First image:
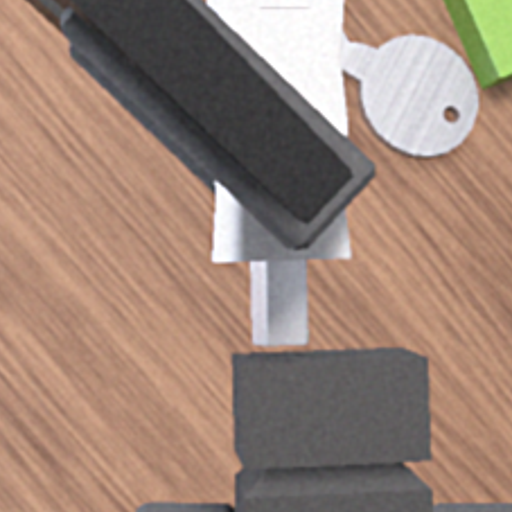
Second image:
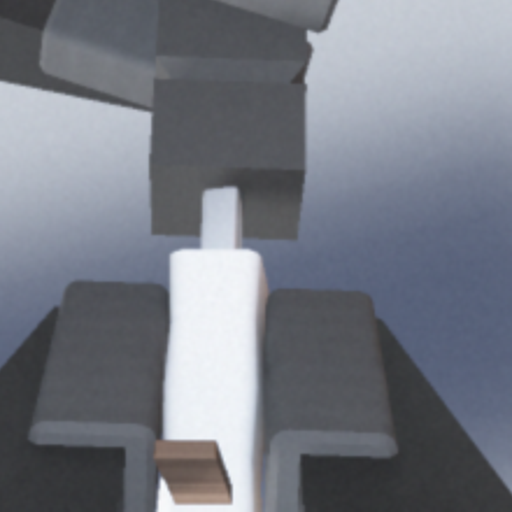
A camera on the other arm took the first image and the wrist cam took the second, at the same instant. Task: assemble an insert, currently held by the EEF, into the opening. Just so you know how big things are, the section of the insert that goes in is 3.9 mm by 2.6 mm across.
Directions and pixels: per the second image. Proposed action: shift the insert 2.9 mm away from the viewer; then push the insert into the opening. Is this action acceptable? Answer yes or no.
No. Turn the insert 7 degrees clockwise, as seen from its tail end. Then make that move, and push it straight in.

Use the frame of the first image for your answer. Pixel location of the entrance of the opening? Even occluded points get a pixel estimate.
(326, 355)

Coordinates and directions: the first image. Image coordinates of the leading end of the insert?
(283, 344)

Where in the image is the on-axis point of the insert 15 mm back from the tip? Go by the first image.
(278, 125)

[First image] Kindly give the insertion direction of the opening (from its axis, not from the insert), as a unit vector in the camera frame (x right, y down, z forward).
[0.03, 1.00, -0.06]

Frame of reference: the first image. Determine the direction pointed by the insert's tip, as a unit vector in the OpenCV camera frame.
[0.03, 1.00, -0.06]

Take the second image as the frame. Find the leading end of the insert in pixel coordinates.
(222, 198)

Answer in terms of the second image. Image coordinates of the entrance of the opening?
(225, 203)

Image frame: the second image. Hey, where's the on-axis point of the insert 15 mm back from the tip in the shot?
(215, 406)

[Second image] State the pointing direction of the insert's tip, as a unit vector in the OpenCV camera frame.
[0.03, -0.82, 0.57]

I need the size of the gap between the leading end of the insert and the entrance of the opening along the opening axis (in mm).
0.9

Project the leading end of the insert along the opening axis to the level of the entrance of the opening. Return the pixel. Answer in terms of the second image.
(223, 186)

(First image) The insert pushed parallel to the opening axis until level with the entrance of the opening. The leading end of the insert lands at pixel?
(283, 357)
